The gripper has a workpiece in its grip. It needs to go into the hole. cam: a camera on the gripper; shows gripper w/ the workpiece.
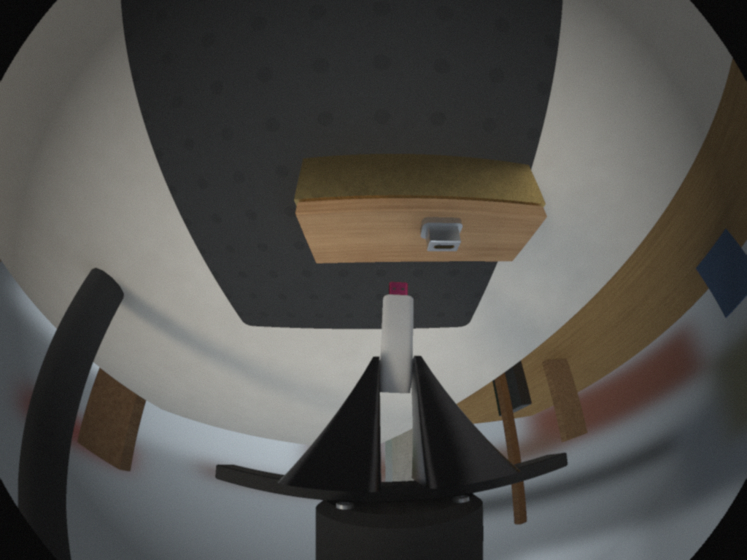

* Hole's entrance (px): [444, 246]
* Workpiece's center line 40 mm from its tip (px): [395, 375]
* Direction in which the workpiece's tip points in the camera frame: [0.06, -0.90, 0.43]
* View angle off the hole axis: 58°
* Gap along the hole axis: 10 mm
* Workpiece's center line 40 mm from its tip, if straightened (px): [402, 375]
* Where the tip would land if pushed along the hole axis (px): [397, 264]
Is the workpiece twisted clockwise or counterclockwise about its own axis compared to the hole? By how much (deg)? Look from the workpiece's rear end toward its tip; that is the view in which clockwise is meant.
Clockwise, 1°
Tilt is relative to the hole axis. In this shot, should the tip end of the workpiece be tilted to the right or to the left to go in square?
It should be tilted to the left.
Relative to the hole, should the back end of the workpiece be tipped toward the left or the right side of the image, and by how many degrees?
Toward the right side, 3 degrees
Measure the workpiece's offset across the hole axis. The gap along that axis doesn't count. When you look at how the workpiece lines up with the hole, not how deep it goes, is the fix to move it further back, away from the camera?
No
